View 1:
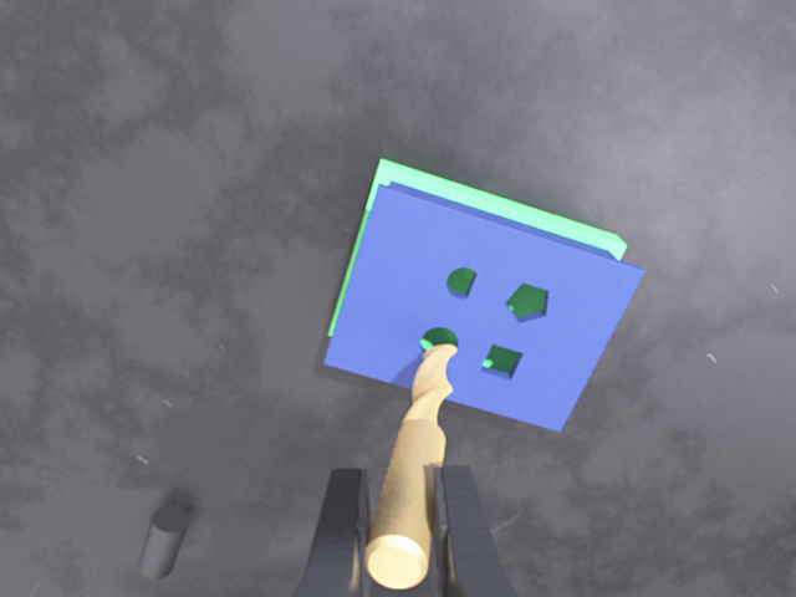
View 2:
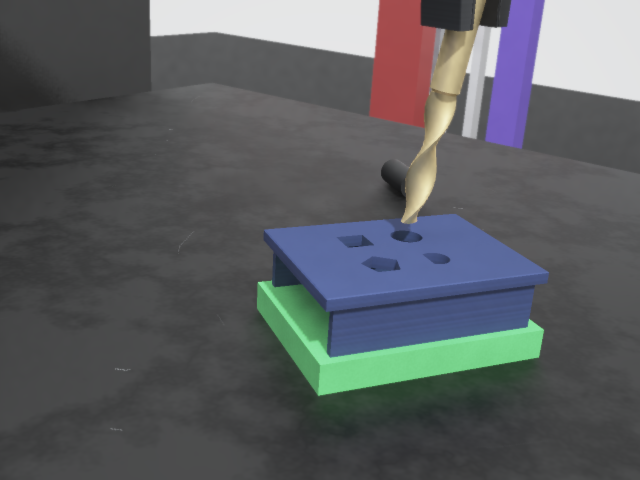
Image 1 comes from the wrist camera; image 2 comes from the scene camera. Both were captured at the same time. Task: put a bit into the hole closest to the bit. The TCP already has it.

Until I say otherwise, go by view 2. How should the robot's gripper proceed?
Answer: Swing the bit's tail end 9 deg left, pivoting on its leading end. Then push it straight in.
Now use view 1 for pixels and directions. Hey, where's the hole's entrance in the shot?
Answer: [439, 343]
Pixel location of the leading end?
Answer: [440, 352]
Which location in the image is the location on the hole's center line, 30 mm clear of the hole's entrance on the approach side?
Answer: [443, 395]
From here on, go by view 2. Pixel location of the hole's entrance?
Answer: [406, 236]
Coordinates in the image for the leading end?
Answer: [409, 220]
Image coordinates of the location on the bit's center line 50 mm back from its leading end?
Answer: [444, 92]
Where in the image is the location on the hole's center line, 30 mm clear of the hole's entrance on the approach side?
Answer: [414, 161]
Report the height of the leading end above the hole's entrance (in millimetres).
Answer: 6.7 mm
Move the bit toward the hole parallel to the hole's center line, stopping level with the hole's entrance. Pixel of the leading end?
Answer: [407, 236]
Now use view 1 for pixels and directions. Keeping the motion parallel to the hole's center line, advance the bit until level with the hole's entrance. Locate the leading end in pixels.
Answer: [439, 342]
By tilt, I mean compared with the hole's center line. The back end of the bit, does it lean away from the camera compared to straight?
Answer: No
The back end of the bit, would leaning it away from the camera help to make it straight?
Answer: Yes
